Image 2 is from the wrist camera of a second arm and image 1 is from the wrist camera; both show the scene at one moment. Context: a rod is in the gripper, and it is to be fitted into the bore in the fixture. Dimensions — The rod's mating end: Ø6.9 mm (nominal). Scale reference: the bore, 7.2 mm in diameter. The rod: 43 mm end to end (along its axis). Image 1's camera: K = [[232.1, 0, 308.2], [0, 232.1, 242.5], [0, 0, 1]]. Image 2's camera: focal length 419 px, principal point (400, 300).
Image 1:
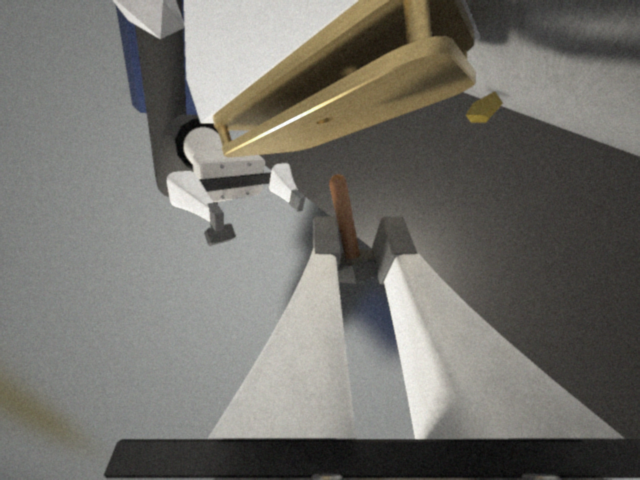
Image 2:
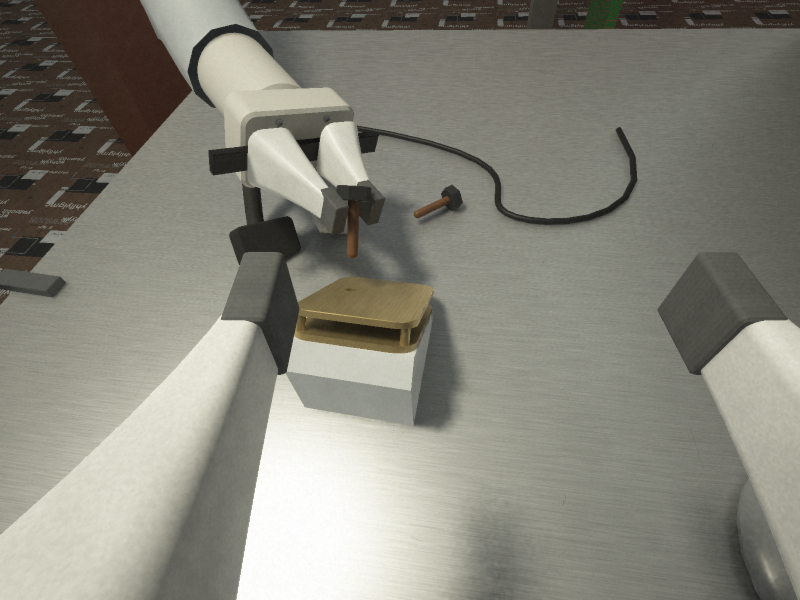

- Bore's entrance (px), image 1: (325, 120)
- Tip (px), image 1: (336, 174)
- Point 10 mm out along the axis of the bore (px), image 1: (330, 148)
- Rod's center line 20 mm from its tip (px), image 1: (345, 223)
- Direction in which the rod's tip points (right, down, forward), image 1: [-0.23, -0.95, -0.22]
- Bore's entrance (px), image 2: (350, 289)
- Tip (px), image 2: (352, 258)
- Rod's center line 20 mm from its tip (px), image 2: (353, 225)
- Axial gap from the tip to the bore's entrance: 20 mm
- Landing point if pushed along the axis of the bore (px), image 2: (350, 289)
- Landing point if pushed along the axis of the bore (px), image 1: (325, 120)

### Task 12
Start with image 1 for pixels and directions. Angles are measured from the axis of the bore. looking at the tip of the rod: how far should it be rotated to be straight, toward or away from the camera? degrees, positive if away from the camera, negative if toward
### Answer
-2°

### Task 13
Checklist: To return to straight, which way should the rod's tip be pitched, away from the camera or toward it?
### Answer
The tip should be pitched 2° toward the camera.

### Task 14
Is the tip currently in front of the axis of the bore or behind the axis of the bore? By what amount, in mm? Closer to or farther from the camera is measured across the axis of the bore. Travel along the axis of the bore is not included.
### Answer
0 mm

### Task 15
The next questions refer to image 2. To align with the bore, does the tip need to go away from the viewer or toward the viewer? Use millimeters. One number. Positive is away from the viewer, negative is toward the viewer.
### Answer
0
